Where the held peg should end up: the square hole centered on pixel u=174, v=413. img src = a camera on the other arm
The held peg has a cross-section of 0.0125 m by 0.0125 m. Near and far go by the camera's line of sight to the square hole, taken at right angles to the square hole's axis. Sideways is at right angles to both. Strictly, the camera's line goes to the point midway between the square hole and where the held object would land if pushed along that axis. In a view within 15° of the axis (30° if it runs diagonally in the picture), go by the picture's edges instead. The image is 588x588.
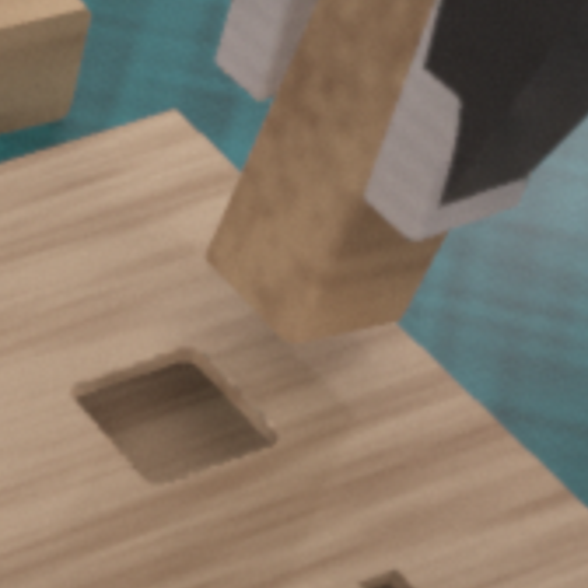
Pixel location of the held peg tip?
(302, 286)
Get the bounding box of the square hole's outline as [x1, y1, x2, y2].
[66, 343, 285, 487]
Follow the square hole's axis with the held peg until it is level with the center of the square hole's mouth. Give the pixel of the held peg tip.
(285, 334)
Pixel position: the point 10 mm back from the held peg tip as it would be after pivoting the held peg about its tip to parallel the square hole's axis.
(337, 187)
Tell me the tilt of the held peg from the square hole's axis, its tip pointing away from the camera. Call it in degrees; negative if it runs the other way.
-6
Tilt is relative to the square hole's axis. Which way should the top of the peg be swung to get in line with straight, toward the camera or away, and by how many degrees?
Toward the camera, 6°
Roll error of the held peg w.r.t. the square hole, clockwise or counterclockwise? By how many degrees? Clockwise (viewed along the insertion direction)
0°
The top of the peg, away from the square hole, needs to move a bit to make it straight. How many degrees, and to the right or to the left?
6° to the left
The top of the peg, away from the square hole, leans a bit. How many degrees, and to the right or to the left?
6° to the right
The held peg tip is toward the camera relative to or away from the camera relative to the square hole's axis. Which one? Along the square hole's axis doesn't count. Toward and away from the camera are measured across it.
Away
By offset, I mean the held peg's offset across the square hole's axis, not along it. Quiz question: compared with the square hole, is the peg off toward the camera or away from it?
Away from it
